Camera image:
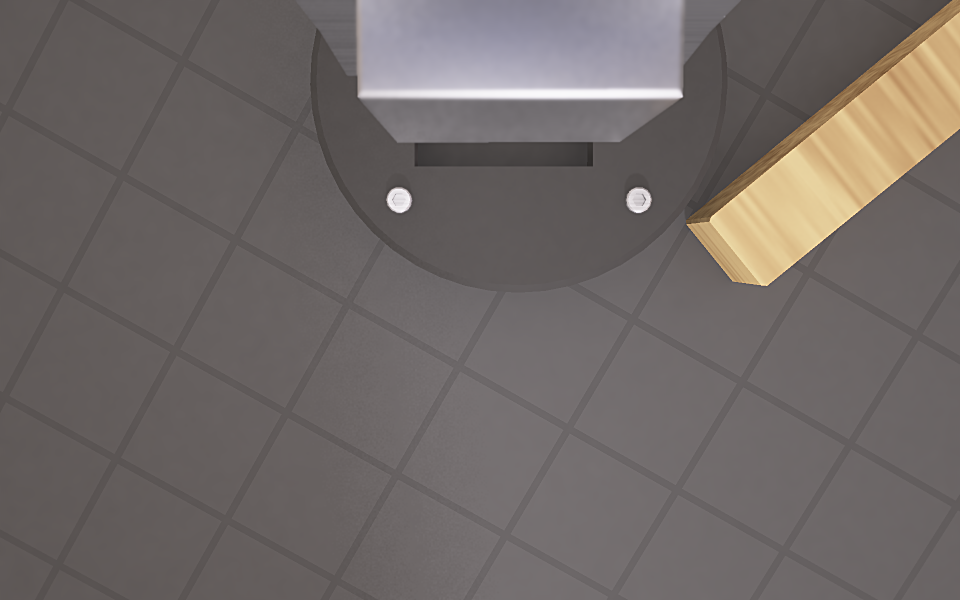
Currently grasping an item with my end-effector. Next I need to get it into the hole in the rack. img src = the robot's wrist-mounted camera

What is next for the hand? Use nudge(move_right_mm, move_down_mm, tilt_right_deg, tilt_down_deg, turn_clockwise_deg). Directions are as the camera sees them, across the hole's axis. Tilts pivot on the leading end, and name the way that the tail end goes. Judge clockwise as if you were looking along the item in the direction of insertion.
nudge(0.3, 0.0, 0, -1, 0)
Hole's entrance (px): (503, 94)
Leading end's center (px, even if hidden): (508, 52)
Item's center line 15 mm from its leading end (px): (512, 21)
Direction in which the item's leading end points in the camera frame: [0.01, -0.08, 1.00]
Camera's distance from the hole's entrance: 13.7 cm
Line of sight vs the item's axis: 14 degrees
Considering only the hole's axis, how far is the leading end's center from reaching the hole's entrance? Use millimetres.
Hard to tell when looking along the axis: roughly 26 to 41 mm. A side view would settle it.
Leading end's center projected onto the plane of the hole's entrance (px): (502, 94)
